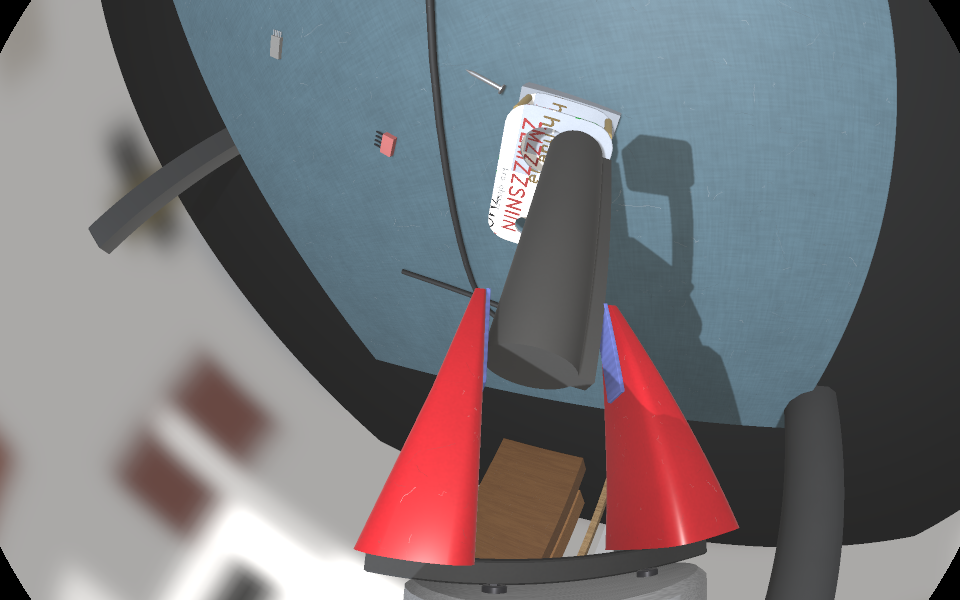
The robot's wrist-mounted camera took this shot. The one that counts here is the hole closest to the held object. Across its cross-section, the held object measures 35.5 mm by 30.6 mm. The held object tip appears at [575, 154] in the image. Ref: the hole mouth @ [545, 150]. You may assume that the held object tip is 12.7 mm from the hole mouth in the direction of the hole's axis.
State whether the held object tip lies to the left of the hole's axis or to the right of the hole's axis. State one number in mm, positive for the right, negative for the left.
17
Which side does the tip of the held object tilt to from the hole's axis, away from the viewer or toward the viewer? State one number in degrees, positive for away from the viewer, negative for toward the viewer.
-6
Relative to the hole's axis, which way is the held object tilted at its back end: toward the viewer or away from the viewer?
away
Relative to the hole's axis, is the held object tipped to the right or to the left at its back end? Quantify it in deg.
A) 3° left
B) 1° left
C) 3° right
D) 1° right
C
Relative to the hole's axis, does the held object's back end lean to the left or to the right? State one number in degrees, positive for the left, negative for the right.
-3
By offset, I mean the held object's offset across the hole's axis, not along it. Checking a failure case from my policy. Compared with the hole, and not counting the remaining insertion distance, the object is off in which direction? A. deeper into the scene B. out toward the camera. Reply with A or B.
B
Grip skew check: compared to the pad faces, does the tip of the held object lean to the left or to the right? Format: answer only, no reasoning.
right
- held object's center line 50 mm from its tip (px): [565, 208]
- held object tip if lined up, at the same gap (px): [541, 158]
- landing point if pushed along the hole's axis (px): [577, 146]
